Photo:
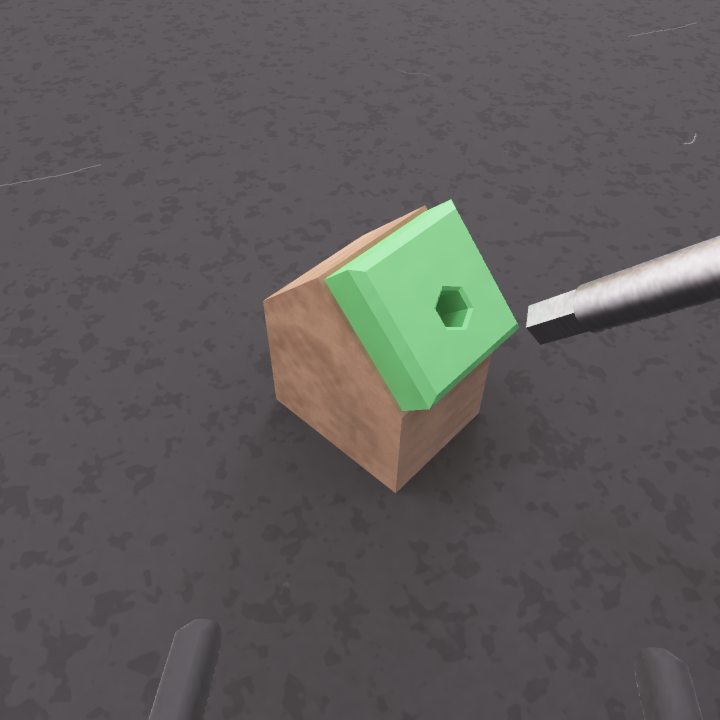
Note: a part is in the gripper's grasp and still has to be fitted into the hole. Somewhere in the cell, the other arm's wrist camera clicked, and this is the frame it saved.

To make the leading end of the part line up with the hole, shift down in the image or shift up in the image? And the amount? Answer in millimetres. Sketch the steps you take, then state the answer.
Leading end at (540,323), hole at (454,308)
Gap along the axis ≈ 22.7 mm
Pushed straight in, it lands at (446,342)
Its miss has a component of 31.5 px down in the image
Scale that way ≈ 5.49 px/mm
Offset = 31.5 / 5.49 = 5.7 mm
So: Up, 5.7 mm

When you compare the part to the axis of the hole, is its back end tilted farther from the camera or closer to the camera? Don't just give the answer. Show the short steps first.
Leading end at (540,323)
20 mm back along its center line: (651,289)
If it were straight, that would be at (658,300)
The difference has a component of 3.3 px closer to the camera
At about 4.73 px/mm, that's 3.3 / 4.73 = 0.7 mm
Its back end leans asin(0.7 / 20) = 2° that way, so its leading end points farther from the camera
So: Closer

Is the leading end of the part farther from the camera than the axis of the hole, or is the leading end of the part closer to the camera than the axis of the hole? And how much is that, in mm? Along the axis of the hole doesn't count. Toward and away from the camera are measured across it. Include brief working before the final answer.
Leading end at (540,323), hole at (454,308)
Gap along the axis ≈ 22.7 mm
Pushed straight in, it lands at (446,342)
Its miss has a component of 15.7 px closer to the camera
Scale that way ≈ 4.21 px/mm
Offset = 15.7 / 4.21 = 3.7 mm
So: Closer, 3.7 mm

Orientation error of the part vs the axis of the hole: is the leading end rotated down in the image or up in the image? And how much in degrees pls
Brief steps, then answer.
Leading end at (540,323)
20 mm back along its center line: (651,289)
If it were straight, that would be at (658,300)
The difference has a component of 12.7 px up in the image
At about 7.83 px/mm, that's 12.7 / 7.83 = 1.6 mm
Its back end leans asin(1.6 / 20) = 5° that way, so its leading end points down in the image
So: Down, 5 degrees

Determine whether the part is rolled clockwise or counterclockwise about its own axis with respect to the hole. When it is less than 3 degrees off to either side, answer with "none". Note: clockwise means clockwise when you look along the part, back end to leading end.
Counterclockwise

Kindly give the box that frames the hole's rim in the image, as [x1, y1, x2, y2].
[438, 289, 469, 326]

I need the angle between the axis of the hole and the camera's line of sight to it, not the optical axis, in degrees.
41 degrees

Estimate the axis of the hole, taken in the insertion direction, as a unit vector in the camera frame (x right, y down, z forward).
[-0.53, 0.10, 0.84]

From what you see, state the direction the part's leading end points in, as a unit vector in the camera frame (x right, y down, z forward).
[-0.48, 0.18, 0.86]
